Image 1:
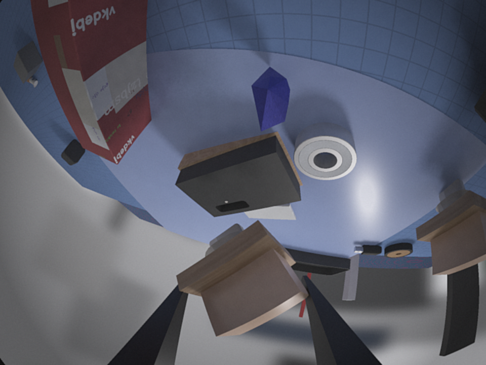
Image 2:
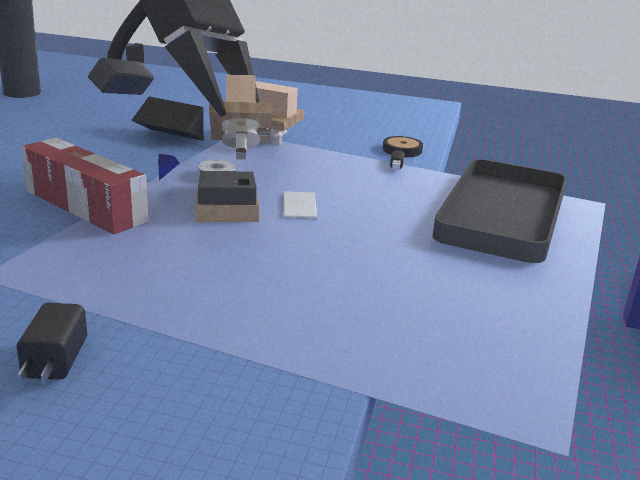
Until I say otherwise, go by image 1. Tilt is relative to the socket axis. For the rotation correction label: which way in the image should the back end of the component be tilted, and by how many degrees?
Left, 25°

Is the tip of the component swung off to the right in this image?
No.

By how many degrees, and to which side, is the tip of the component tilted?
25° to the left

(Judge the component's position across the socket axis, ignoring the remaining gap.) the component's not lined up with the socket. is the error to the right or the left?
to the left

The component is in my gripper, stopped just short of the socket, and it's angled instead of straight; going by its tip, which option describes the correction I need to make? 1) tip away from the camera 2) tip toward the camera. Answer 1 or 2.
2

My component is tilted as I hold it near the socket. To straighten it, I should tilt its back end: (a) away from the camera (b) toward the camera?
a

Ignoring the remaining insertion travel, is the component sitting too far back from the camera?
No.

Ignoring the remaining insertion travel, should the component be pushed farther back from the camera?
Yes.

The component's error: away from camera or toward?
Toward the camera.

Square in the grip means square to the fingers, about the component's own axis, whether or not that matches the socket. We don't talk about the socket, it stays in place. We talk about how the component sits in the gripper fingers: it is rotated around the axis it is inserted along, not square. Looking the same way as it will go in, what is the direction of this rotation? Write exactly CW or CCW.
CCW

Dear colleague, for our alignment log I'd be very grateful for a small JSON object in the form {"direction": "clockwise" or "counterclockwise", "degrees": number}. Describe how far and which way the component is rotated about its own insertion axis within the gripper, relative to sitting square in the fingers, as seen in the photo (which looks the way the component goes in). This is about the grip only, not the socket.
{"direction": "counterclockwise", "degrees": 30}

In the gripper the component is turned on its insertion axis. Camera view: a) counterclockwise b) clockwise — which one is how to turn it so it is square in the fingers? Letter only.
b
